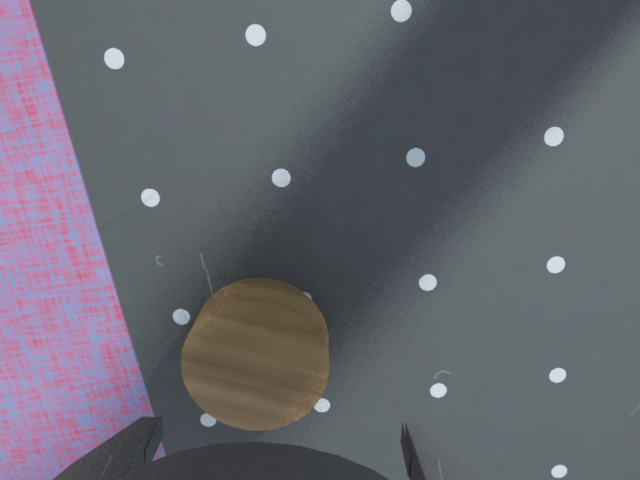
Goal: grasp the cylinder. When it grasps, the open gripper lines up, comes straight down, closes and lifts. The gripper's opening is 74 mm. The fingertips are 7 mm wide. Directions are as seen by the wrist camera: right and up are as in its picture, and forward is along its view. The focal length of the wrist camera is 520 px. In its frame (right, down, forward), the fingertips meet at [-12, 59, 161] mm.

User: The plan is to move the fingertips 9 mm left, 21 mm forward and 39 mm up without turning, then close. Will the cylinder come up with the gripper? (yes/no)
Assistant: no

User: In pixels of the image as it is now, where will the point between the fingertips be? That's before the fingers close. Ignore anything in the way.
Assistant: [259, 295]
